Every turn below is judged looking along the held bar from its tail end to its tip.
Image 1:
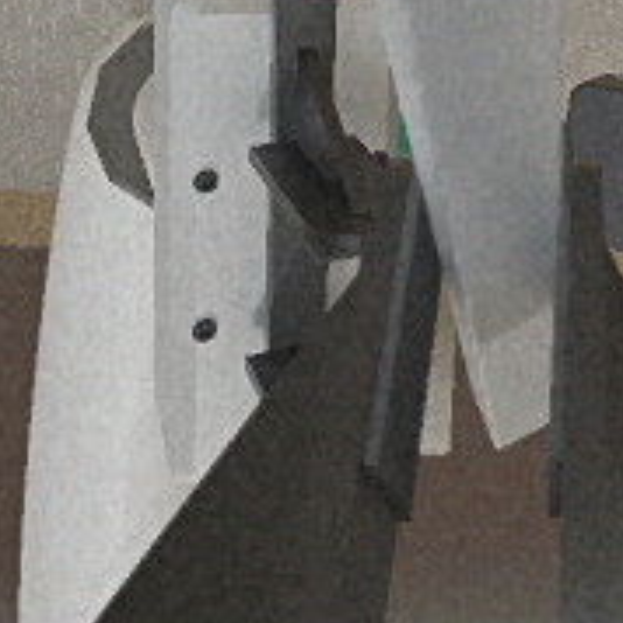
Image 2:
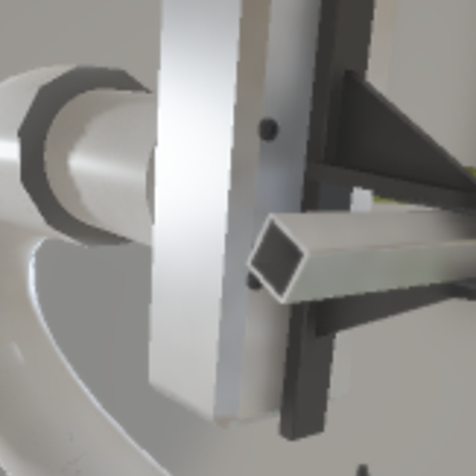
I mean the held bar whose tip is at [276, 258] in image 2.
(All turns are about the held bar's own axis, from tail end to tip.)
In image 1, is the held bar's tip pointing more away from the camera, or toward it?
away
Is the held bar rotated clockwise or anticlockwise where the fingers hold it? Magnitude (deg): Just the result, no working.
26.8° anticlockwise
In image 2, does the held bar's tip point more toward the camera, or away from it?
toward
